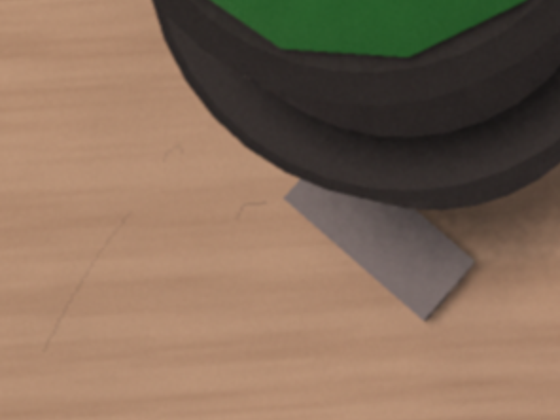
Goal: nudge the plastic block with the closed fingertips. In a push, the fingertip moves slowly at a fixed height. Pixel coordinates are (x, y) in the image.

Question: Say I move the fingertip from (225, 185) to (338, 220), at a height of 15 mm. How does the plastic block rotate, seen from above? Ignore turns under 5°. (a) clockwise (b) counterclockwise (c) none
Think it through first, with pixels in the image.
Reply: In the image, it goes mostly right.
The center of mass is at (382, 234).
The push's line passes through the center of mass.
Pushing right, through the center of mass, slides it with almost no turn.
Answer: c
